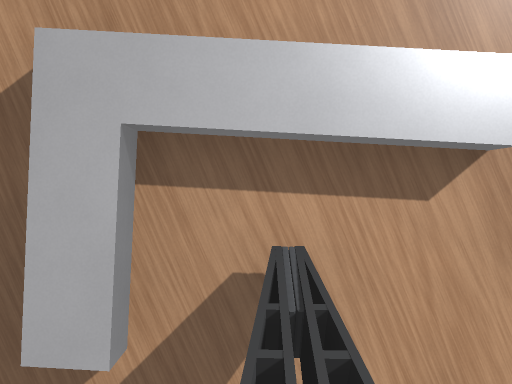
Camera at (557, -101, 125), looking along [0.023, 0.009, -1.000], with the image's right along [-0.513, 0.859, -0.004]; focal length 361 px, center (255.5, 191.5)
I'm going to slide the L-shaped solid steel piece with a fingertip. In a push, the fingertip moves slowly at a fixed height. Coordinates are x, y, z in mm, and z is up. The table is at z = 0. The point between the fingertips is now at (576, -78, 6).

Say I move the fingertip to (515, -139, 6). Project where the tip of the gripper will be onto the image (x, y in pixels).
(223, 13)

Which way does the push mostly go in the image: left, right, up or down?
up

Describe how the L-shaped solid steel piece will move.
It slides, and turns counterclockwise by about 25° (seen from above).
